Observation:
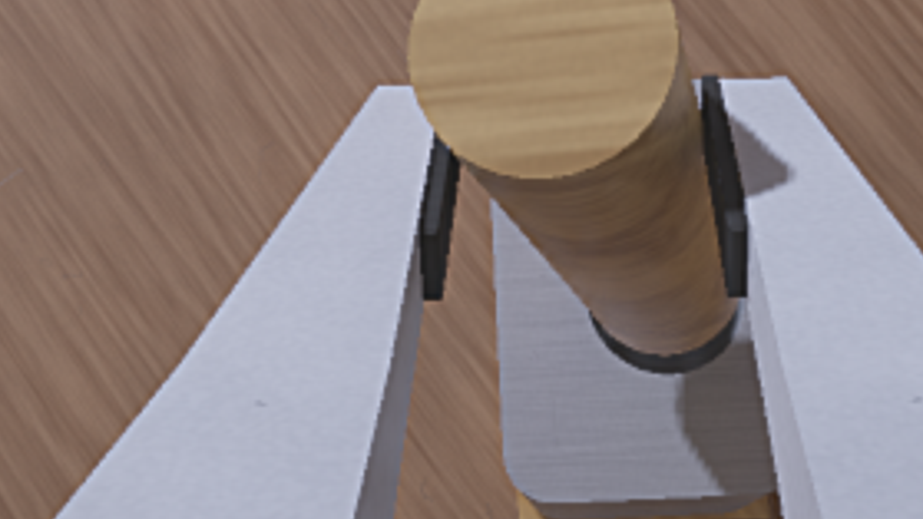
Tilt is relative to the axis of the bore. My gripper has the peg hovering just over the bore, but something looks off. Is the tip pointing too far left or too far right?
Too far right.

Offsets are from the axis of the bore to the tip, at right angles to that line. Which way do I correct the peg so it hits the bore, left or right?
right

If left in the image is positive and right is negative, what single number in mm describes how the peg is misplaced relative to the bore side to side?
+1 mm

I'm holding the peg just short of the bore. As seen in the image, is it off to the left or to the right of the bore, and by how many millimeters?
To the left, 1 mm
